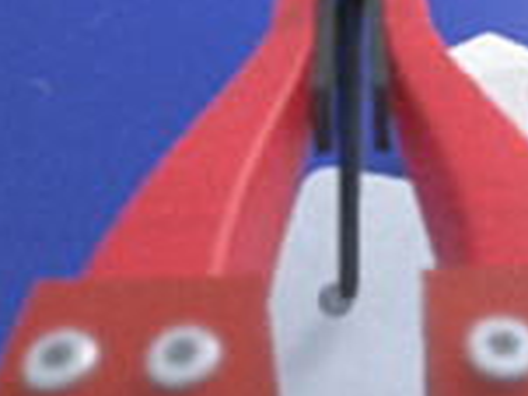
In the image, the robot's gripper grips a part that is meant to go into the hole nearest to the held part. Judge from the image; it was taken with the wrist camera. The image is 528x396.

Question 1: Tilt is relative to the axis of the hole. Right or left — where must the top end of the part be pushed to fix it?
It must be pushed to the left.
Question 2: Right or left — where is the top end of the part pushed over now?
It is pushed over to the right.
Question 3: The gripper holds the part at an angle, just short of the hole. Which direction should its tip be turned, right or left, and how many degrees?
Right, 2 degrees
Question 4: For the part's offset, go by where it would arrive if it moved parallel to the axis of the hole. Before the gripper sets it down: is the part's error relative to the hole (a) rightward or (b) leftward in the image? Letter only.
a
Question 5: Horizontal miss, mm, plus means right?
3.1 mm
